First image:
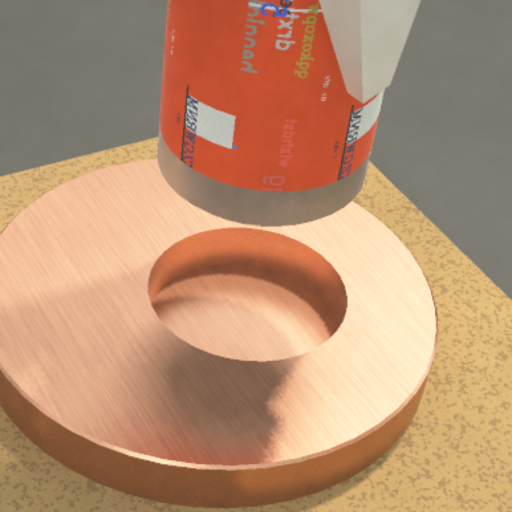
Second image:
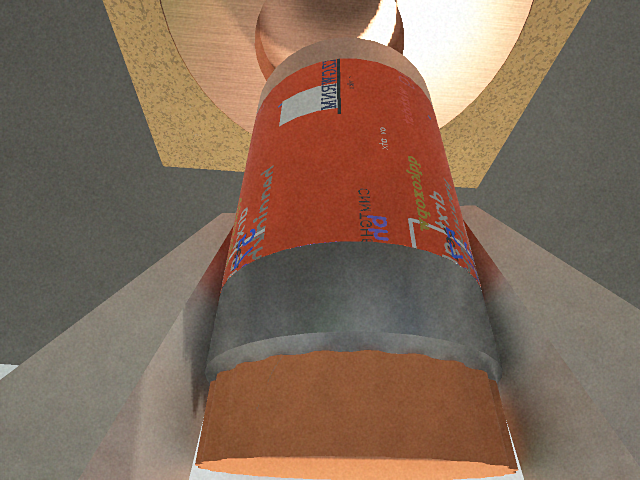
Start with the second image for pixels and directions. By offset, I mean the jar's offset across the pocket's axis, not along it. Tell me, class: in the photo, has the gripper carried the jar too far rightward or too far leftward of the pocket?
It has carried it too far rightward.

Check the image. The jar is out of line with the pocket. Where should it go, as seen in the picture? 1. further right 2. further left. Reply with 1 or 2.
2

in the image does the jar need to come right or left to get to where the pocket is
left

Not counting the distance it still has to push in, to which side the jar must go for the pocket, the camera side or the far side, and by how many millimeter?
To the camera side, 2.5 mm.

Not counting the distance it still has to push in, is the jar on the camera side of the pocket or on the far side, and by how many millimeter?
On the far side, 2.5 mm.
